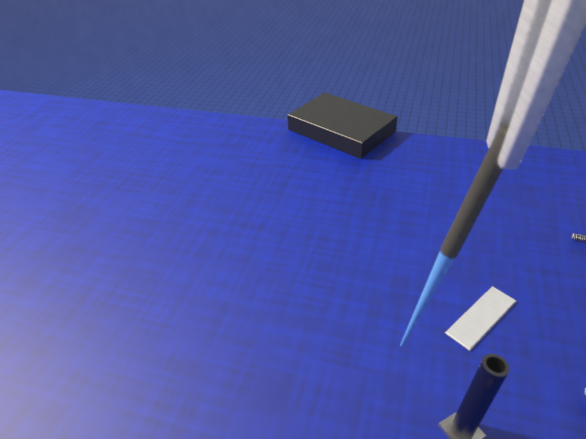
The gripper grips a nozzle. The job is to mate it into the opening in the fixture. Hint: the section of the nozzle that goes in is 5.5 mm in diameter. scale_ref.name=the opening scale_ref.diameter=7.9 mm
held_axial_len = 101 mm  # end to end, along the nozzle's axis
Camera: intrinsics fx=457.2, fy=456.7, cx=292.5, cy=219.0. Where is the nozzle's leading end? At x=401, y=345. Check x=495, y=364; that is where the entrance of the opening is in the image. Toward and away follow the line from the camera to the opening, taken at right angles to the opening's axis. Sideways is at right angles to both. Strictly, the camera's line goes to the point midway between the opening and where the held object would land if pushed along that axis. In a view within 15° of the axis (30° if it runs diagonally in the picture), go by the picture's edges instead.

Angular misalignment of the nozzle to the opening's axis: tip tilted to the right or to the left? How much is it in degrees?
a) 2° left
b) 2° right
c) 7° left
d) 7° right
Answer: c
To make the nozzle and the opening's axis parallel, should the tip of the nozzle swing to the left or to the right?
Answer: Right
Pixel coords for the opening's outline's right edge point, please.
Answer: x=505, y=369
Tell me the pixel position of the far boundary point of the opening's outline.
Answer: x=497, y=357
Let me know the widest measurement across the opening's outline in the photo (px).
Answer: 21 px
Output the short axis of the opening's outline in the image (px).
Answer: 14 px
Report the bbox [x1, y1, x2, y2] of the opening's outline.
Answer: [486, 356, 505, 373]
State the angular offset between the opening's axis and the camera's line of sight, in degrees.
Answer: 41°
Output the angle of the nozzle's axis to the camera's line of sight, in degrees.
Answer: 42°
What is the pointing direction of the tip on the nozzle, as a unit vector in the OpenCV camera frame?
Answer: [-0.16, 0.77, 0.62]
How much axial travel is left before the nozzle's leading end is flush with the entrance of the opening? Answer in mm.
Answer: 6 mm
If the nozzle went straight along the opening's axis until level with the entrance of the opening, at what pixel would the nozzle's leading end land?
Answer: x=399, y=353
